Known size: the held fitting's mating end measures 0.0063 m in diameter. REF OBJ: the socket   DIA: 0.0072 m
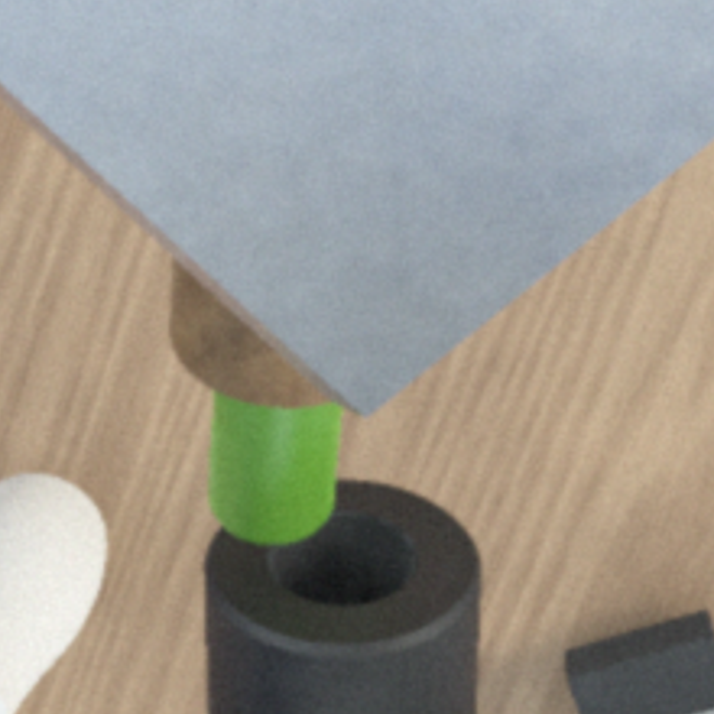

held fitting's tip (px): [270, 500]
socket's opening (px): [342, 556]
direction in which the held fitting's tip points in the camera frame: [-0.07, 0.88, 0.48]
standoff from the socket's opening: 2.6 mm
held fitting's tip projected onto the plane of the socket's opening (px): [270, 543]
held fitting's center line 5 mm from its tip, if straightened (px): [269, 415]
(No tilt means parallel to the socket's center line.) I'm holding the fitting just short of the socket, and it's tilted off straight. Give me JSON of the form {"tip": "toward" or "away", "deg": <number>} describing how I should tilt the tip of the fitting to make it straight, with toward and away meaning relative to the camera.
{"tip": "toward", "deg": 8}
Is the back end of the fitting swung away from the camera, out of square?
No
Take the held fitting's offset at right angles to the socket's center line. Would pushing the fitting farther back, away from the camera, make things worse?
Yes
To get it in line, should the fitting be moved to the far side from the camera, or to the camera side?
To the camera side, 1.1 mm.
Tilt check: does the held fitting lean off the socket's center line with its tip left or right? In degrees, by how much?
left, 4 degrees
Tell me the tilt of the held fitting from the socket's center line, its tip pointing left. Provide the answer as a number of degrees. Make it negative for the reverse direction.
4
